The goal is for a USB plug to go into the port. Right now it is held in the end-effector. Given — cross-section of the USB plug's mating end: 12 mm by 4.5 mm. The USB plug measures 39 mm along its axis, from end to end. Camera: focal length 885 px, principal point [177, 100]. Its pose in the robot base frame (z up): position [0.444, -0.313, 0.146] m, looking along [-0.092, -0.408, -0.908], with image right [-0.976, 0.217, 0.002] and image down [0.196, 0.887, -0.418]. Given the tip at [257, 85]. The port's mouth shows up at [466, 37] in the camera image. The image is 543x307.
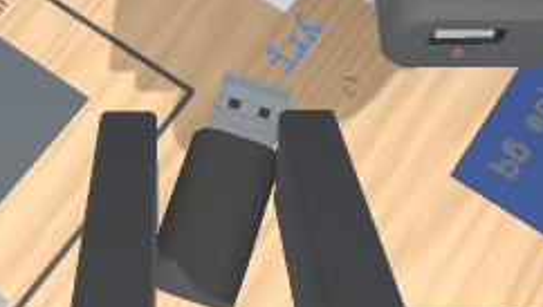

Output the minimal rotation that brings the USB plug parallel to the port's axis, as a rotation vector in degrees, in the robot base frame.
[1, 0, 19]

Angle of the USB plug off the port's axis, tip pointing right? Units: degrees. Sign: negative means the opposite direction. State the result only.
19

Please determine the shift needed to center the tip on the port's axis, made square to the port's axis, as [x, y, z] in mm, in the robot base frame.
[-33.3, 7.1, 10.3]

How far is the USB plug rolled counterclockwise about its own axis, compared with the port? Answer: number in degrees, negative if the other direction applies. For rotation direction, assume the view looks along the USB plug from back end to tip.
0

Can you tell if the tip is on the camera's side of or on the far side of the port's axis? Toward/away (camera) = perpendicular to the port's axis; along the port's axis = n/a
far side

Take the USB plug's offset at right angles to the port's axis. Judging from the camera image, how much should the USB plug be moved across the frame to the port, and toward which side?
35.5 mm toward the right

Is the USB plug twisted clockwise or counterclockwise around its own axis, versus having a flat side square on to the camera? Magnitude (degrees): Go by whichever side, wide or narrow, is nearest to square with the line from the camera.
counterclockwise, 3 degrees

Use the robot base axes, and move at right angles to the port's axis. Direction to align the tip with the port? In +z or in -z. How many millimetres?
+z, 10.3 mm

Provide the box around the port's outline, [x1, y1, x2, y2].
[425, 29, 509, 44]

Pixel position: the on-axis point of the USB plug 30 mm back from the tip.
[204, 244]

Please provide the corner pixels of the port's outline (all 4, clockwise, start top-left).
[433, 30], [509, 29], [499, 44], [425, 44]

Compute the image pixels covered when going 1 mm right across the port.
6.3

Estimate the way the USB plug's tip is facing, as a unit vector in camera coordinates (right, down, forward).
[0.32, -0.87, 0.38]

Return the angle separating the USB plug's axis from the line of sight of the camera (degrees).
65 degrees

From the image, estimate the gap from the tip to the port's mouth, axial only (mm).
3.6 mm

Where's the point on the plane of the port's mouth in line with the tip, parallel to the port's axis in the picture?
[256, 66]

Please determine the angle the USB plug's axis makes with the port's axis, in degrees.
19 degrees
